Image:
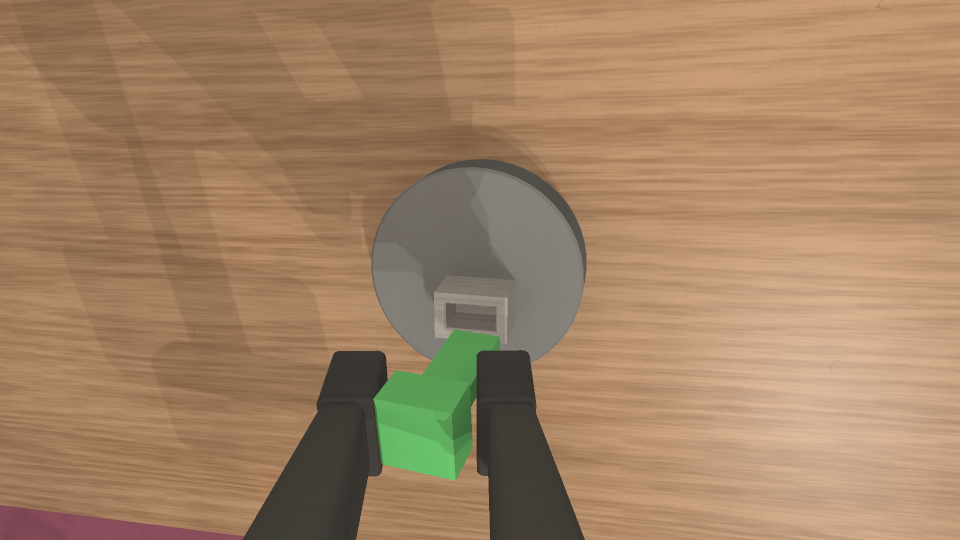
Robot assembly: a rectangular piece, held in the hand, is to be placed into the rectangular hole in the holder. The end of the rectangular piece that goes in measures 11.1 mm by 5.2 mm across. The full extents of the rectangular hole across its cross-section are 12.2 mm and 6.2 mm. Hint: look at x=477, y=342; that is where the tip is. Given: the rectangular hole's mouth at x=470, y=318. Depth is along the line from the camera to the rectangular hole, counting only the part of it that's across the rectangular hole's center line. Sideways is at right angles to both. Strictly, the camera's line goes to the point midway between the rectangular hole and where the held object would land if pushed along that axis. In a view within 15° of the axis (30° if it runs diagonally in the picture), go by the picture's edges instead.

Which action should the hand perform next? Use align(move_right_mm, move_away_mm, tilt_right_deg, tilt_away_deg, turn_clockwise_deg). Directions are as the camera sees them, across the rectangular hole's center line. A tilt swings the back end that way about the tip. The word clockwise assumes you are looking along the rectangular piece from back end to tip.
align(-4.1, -2.2, 3, -10, 0)

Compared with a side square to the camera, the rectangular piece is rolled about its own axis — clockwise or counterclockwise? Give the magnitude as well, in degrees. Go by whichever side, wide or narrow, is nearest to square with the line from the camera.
29° counterclockwise
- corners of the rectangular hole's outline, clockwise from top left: x=445, y=304, x=495, y=308, x=495, y=332, x=445, y=327
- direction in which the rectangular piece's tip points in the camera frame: [0.33, -0.41, 0.85]
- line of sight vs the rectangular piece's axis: 37°
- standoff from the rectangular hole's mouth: 5 mm
